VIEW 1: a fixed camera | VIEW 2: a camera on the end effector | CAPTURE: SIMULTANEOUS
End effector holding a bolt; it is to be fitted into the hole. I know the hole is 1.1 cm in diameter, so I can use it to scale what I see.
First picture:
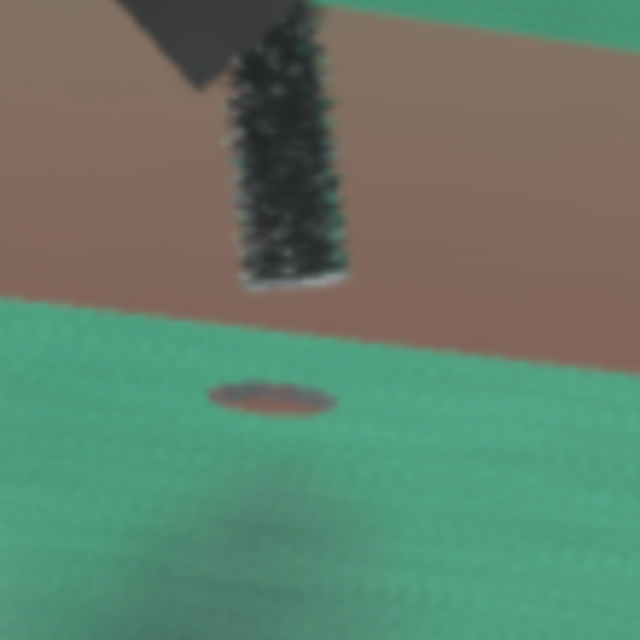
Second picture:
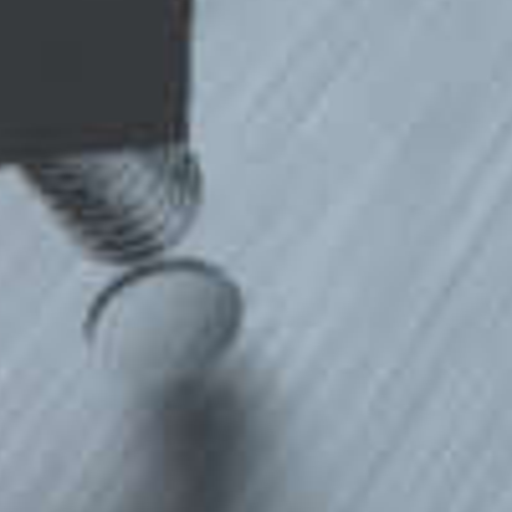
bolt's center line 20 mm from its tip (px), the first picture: [272, 41]
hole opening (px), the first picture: [272, 398]

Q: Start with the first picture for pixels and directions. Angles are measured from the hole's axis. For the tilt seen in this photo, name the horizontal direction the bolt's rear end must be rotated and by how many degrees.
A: Right, 10°

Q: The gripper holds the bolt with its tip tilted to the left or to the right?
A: The tip is tilted to the right.
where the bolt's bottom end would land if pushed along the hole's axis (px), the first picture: [288, 400]
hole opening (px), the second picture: [163, 319]
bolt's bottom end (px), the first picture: [296, 281]
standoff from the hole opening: 10.1 mm
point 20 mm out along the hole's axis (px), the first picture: [289, 164]
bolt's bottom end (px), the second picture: [138, 206]

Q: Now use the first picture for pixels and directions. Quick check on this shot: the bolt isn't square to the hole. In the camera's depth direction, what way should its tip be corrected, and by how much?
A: Away from the camera, 7°

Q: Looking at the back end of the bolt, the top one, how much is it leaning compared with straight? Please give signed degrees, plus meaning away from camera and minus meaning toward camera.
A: +7°
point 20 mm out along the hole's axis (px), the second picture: [94, 117]
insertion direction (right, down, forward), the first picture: [-0.06, 0.96, 0.27]
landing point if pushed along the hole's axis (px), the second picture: [171, 305]
